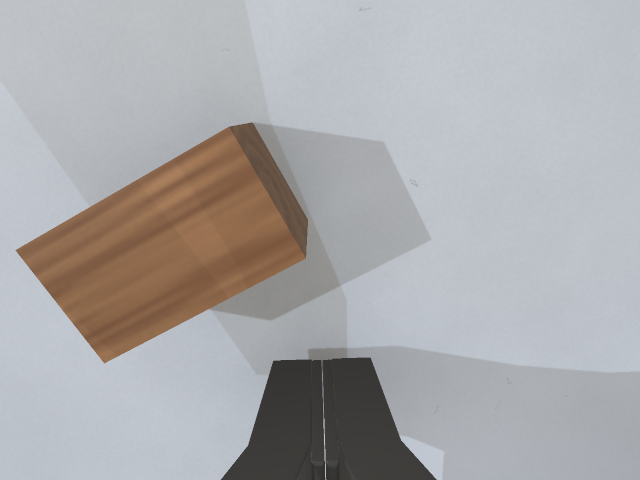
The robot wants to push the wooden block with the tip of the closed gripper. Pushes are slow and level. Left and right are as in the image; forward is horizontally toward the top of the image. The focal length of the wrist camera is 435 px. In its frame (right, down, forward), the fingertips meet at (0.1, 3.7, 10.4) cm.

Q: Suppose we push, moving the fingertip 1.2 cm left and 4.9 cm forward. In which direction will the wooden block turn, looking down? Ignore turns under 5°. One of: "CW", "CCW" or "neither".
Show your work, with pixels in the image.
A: The push goes from (323, 396) to (264, 195).
In the image, it goes mostly up.
The center of mass is at (184, 232). Projected to the push's height, it's at (192, 225).
The push's line passes right of the center of mass.
Pushing up, right of the center of mass, turns it counterclockwise.
Answer: CCW
